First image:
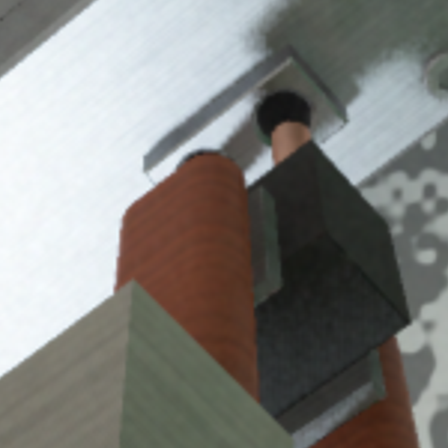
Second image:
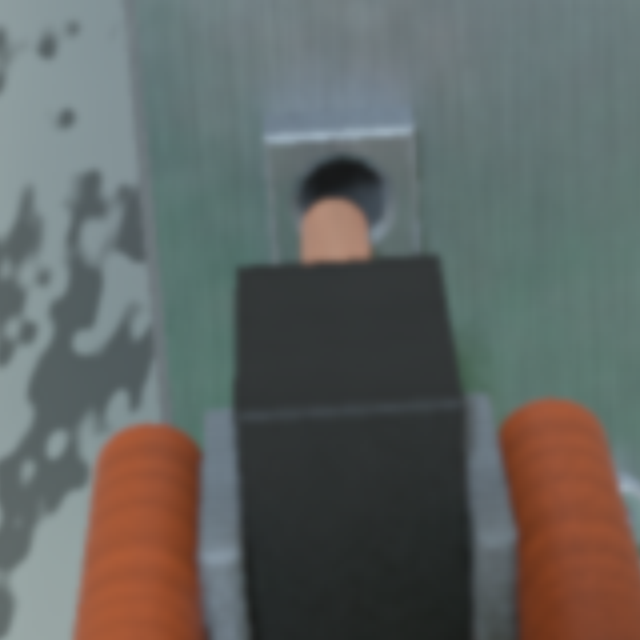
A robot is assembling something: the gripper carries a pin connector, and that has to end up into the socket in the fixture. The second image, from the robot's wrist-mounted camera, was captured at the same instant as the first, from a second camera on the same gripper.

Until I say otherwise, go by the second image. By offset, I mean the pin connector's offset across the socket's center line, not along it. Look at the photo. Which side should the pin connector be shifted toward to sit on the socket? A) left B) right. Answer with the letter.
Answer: B
